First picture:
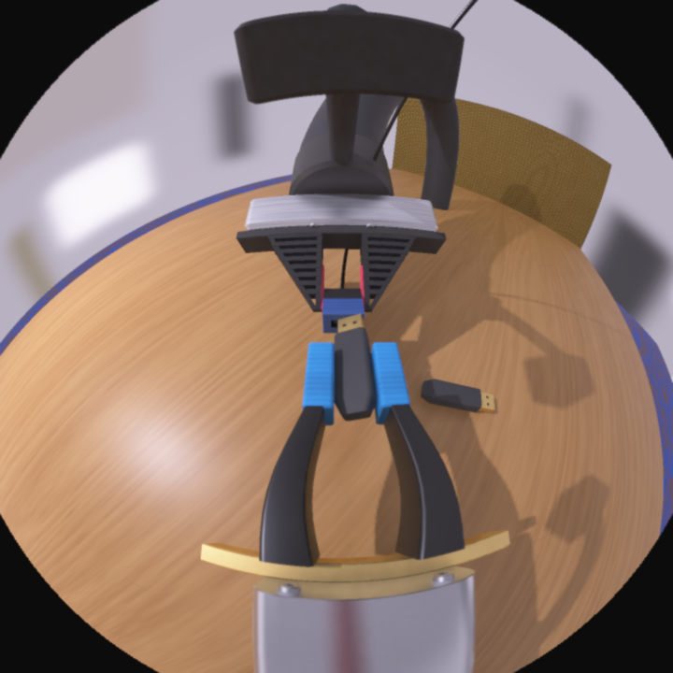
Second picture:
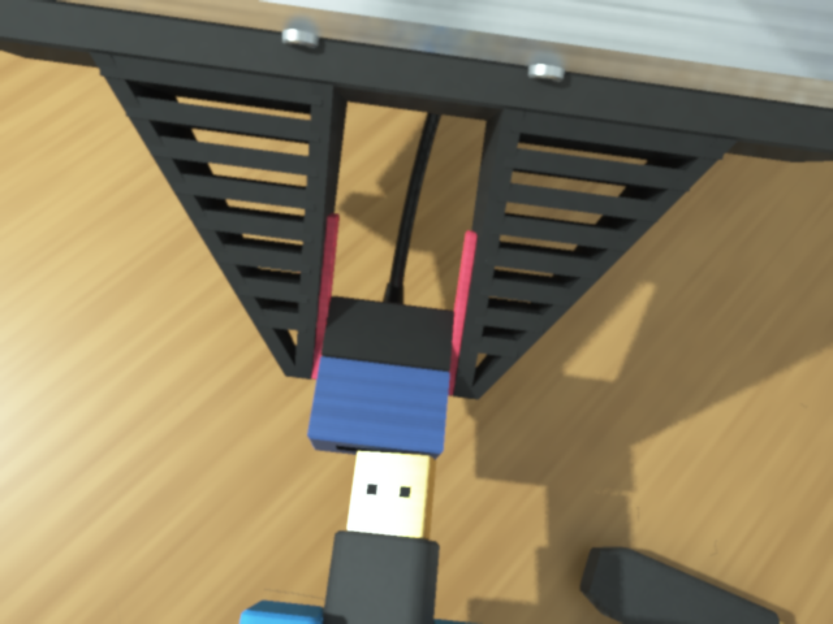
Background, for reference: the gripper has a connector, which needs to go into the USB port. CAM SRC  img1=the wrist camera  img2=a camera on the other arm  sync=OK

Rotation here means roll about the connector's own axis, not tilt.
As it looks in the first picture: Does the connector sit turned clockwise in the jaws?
no

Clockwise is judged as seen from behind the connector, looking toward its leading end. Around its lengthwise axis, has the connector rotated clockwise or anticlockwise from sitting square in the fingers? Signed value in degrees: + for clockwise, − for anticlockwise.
-20.4

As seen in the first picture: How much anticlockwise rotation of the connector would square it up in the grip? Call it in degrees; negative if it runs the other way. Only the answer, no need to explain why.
-20.4

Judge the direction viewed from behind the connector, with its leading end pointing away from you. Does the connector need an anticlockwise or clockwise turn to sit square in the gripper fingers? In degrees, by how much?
clockwise, 20.4°
